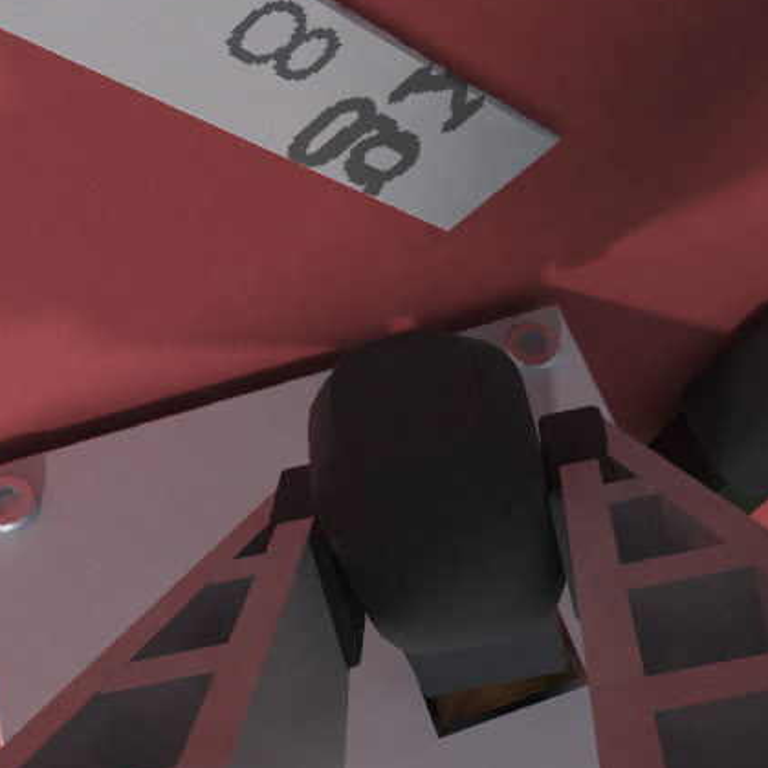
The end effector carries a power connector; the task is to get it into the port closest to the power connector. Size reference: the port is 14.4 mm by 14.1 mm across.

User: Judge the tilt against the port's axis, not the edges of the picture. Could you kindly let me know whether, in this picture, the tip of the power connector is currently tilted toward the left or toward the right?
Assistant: The tip is tilted toward the right.
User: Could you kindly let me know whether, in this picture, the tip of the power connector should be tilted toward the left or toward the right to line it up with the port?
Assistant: The tip should be tilted toward the left.
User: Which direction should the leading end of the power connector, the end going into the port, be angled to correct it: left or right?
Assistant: left
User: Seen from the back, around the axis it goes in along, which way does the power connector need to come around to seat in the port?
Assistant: Counterclockwise
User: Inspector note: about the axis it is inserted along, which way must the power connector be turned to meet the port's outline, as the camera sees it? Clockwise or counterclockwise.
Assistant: counterclockwise
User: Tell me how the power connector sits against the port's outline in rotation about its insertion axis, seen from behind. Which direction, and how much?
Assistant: Clockwise, 14 degrees
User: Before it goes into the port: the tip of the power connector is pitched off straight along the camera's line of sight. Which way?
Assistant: Toward the lens
